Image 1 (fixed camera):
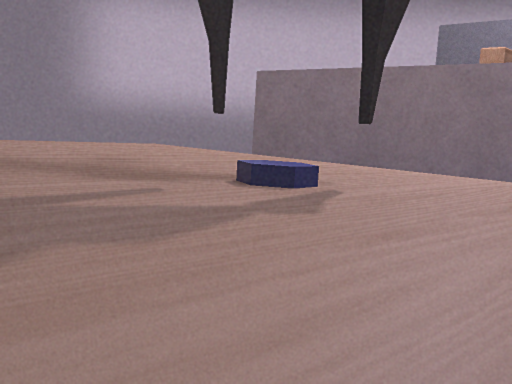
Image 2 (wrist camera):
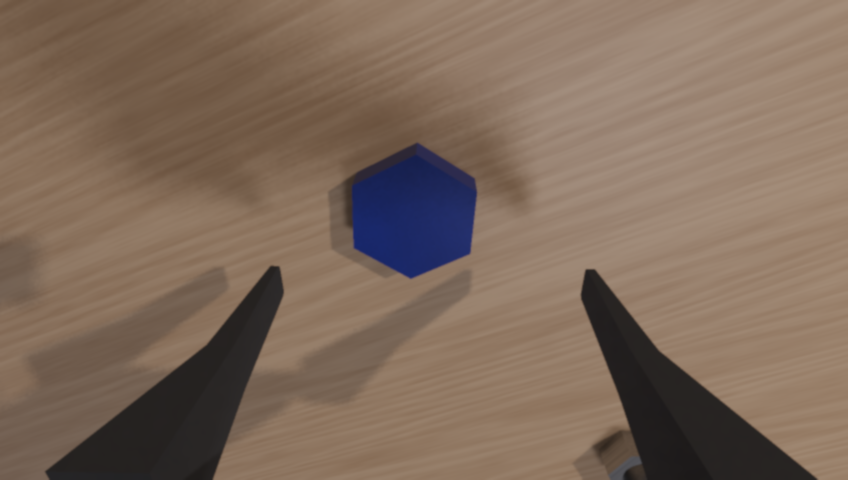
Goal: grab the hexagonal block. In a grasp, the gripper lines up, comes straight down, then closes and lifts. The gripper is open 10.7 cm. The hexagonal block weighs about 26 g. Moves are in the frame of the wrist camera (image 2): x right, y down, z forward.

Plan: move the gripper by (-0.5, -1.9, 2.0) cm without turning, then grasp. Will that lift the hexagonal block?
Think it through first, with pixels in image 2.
Open fingertips: (282, 227) and (552, 229)
Their height above the table: 1.7 cm
Way in: clear.
Between the pads: nothing. They close 0.3 cm short of it.
Answer: No

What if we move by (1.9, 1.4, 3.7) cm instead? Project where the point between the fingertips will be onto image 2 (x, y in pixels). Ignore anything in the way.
(474, 305)

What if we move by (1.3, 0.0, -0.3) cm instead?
(468, 281)

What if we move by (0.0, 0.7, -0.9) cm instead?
(432, 303)

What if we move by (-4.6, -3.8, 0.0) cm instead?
(302, 172)

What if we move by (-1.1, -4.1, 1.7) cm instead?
(403, 172)

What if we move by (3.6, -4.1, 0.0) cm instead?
(532, 164)
